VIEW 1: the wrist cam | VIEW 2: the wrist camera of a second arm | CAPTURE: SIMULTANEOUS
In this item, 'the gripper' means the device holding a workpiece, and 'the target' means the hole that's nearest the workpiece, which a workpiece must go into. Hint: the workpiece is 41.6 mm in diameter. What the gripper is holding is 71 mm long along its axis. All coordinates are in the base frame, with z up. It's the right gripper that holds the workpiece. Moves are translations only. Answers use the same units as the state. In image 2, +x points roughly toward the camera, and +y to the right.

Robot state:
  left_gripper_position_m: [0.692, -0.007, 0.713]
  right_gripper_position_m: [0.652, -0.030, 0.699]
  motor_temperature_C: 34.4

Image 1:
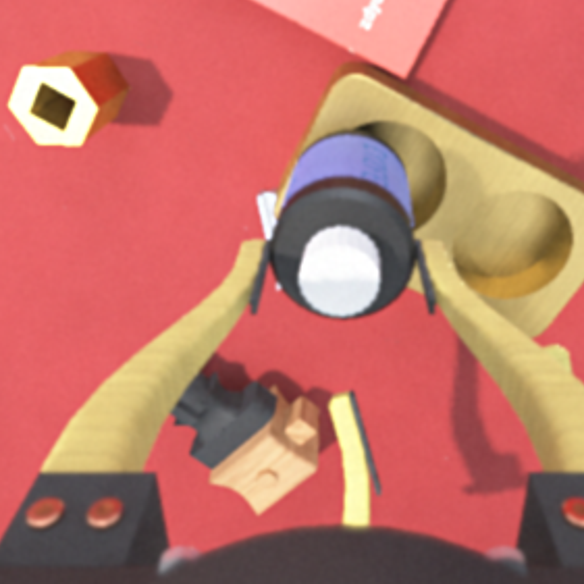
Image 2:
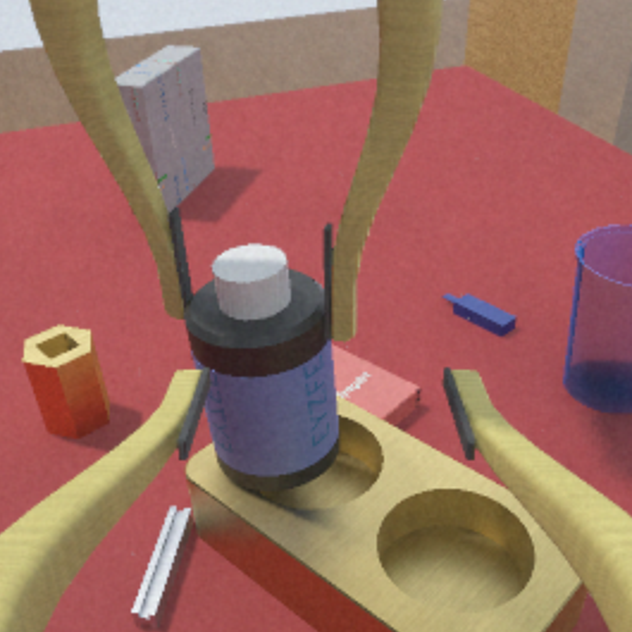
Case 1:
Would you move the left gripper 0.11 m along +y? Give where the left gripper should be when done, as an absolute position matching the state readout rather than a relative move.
[0.692, 0.103, 0.713]
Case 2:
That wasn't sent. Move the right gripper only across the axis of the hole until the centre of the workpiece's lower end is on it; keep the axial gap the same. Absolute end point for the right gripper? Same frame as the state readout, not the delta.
[0.654, -0.018, 0.699]
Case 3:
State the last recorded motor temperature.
34.4 C
